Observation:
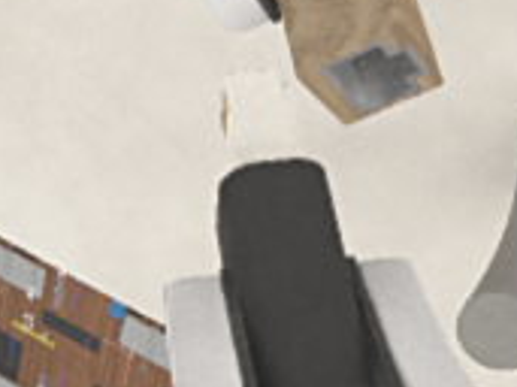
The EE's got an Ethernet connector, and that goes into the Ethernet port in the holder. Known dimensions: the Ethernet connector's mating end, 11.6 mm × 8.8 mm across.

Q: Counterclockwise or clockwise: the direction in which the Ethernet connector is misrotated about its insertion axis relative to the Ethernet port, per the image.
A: clockwise

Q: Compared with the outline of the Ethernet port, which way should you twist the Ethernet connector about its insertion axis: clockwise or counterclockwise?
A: Twist it counterclockwise.

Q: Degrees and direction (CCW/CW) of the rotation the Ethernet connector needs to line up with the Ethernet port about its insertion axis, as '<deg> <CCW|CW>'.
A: 33 CCW

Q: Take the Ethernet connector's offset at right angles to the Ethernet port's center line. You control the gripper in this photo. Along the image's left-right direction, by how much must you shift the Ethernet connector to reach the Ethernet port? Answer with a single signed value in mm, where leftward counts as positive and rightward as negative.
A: -16 mm

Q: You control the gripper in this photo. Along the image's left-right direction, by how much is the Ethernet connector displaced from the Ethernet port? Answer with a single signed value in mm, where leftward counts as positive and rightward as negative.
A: +16 mm
